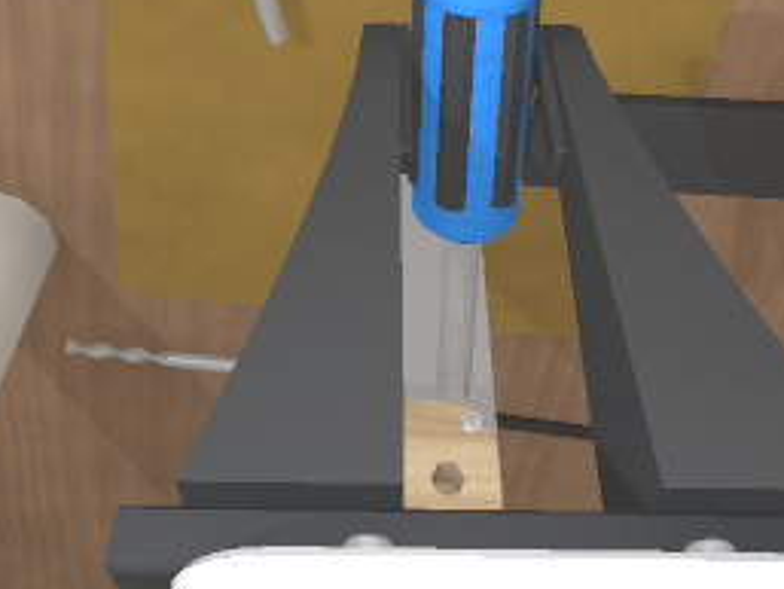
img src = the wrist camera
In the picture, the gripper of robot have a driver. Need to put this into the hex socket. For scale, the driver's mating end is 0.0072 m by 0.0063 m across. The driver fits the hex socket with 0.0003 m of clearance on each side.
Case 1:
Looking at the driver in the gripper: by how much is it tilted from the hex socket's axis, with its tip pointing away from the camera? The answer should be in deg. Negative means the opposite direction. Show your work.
If it were straight, the driver would be seen about 31° from end-on
It's seen about 41° from end-on
Its rear end leans 41 - 31 = 10° farther from the camera, so its tip points closer to the camera
Answer: -10
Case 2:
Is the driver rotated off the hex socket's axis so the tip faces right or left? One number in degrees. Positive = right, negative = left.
1
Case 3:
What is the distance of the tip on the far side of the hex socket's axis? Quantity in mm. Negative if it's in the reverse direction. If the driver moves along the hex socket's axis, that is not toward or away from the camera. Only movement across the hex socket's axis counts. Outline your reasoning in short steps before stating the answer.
Tip at (453, 392), hex socket at (447, 478)
Gap along the axis ≈ 26.0 mm
Pushed straight in, it lands at (447, 460)
Its miss has a component of 18.3 px farther from the camera
Scale that way ≈ 4.7 px/mm
Offset = 18.3 / 4.7 = 3.9 mm
Answer: 3.9
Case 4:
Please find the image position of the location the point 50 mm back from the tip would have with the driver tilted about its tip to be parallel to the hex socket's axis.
(467, 229)
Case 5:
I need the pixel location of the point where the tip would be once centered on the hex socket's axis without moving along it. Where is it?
(453, 410)
